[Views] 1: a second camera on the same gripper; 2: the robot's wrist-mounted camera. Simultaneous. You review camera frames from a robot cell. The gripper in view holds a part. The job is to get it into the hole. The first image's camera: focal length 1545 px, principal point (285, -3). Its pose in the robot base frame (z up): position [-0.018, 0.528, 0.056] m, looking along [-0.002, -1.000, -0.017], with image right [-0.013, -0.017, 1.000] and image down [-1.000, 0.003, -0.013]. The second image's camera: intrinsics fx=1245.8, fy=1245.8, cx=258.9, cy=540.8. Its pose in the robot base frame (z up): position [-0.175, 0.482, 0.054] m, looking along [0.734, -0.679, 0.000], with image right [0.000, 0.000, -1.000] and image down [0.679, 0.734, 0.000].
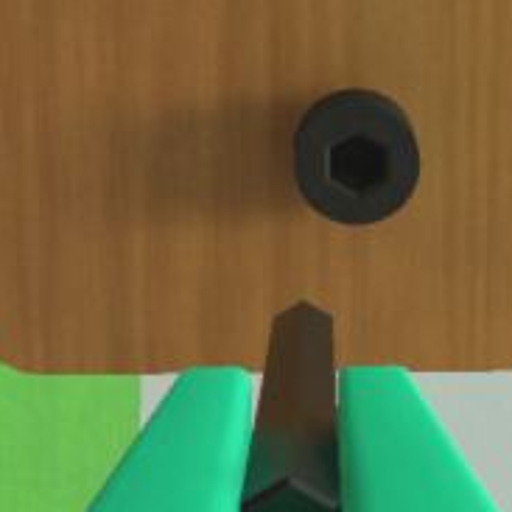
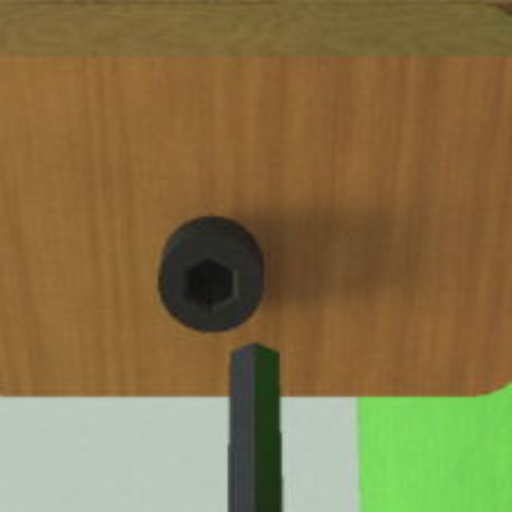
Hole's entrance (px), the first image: (356, 164)
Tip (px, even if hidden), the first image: (303, 333)
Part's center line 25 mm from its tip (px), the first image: (300, 375)
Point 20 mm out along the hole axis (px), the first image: (361, 209)
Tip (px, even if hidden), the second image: (254, 361)
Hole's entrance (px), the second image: (210, 285)
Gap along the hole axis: 43.1 mm
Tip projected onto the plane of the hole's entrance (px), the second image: (255, 243)
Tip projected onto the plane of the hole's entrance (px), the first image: (304, 214)
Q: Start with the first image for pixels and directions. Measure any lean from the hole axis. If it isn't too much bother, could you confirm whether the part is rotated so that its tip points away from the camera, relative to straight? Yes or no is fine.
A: Yes
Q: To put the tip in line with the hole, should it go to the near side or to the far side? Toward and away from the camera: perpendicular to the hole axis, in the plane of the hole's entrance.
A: Near side
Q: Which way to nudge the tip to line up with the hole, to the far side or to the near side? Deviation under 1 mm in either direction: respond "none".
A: Near side
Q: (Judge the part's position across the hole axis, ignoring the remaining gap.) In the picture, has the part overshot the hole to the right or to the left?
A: It has overshot to the left.
